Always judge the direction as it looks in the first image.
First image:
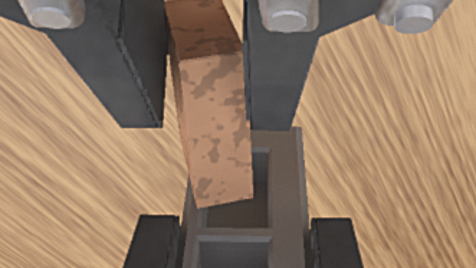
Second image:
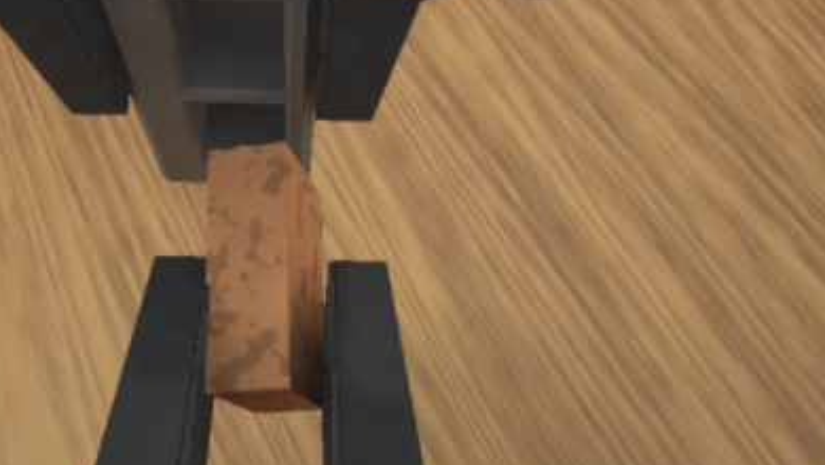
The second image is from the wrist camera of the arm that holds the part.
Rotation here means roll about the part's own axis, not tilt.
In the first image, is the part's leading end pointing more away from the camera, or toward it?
Away

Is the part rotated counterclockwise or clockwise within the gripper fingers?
Counterclockwise

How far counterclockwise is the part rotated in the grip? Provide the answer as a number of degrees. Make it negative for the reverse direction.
14.9
